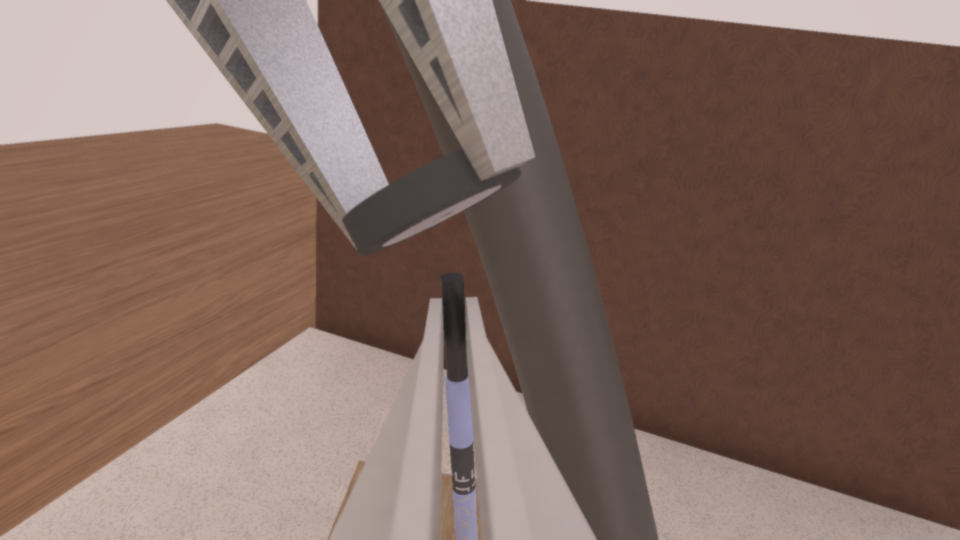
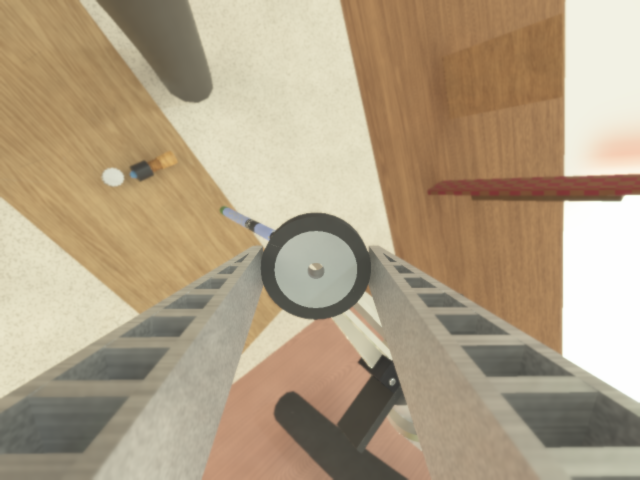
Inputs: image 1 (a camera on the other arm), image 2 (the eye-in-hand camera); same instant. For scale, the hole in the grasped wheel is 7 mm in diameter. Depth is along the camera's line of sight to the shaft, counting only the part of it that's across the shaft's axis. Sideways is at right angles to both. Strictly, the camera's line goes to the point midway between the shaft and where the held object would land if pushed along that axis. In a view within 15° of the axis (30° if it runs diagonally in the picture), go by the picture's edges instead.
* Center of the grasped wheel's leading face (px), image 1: (442, 216)
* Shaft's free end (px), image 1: (451, 276)
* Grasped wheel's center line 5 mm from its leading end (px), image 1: (433, 198)
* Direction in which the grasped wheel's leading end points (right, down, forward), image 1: [0.45, 0.89, 0.06]
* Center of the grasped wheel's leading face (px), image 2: (315, 262)
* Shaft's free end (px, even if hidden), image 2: (300, 250)
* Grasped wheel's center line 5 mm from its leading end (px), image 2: (315, 266)
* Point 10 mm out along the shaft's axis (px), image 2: (310, 255)
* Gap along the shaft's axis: 17 mm
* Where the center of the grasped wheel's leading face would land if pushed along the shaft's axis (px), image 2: (298, 252)
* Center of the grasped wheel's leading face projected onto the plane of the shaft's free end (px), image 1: (446, 277)

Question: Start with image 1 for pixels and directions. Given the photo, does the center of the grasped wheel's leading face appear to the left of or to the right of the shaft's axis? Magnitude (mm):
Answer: 1 mm left

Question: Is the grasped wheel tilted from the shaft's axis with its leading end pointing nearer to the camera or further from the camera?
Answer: Nearer

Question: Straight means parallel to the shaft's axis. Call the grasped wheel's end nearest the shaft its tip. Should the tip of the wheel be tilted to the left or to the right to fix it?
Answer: The tip should be tilted to the left.

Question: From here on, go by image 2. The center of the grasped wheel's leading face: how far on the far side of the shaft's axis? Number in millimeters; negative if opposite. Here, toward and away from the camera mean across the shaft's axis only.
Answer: 0
